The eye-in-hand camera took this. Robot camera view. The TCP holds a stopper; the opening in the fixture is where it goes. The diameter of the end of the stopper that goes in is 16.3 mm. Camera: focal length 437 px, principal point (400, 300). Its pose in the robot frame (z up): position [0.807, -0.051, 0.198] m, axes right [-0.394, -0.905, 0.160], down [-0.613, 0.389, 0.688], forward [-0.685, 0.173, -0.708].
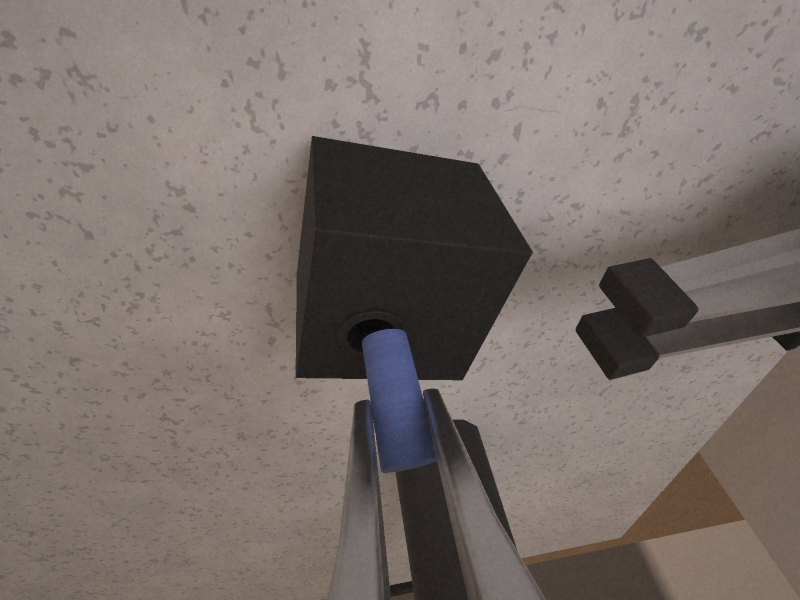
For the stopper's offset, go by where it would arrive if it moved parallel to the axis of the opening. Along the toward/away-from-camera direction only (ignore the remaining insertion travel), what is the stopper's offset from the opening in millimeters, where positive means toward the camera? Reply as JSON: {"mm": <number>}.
{"mm": 2.4}
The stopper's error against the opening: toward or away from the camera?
Toward
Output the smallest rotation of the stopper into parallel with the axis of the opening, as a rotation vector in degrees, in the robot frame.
[4, 17, 0]
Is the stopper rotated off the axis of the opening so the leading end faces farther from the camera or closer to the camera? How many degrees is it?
18° closer
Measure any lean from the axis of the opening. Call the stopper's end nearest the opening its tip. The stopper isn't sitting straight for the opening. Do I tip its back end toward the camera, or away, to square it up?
Toward
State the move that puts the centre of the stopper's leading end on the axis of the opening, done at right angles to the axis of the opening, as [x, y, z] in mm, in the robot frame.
[-1.0, 4.7, 0.0]
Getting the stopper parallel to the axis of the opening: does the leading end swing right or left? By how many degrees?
1° right
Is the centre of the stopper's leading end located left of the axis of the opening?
No
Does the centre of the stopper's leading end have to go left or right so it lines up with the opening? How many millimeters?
4.1 mm left
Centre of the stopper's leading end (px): (384, 339)
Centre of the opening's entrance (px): (371, 336)
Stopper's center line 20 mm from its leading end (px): (396, 396)
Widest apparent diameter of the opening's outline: 50 px
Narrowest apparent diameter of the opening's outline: 33 px
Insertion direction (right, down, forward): [-0.16, -0.69, 0.71]
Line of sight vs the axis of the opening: 49°
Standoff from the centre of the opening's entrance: 4.3 mm
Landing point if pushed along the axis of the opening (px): (382, 329)
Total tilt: 18°
